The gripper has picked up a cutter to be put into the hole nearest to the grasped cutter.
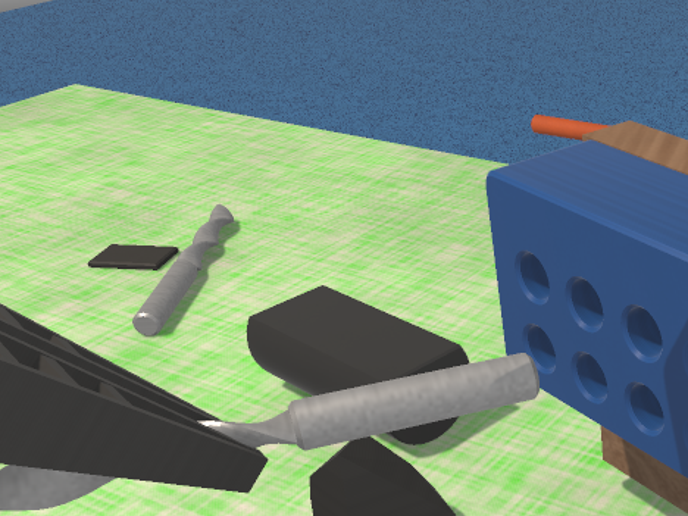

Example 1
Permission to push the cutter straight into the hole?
No. Tilt the cutter's back end 12 deg down in the image and 15 deg toward the camera, pivoting on its leading end. Move the cutter 1.3 mm down in the image and 1.4 mm toward the camera. Then push it straight in.
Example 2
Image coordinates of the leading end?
x=533, y=374
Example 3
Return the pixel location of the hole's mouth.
x=641, y=334
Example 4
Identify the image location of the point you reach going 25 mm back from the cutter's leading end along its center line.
x=384, y=407
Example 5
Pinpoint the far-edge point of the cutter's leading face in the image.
x=529, y=377
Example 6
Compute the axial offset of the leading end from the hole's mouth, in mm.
22.7 mm
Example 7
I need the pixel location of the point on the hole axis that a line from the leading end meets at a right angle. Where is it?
x=540, y=380
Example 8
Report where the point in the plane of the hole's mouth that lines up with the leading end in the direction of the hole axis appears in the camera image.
x=634, y=329
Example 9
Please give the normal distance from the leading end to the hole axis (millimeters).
1.9 mm
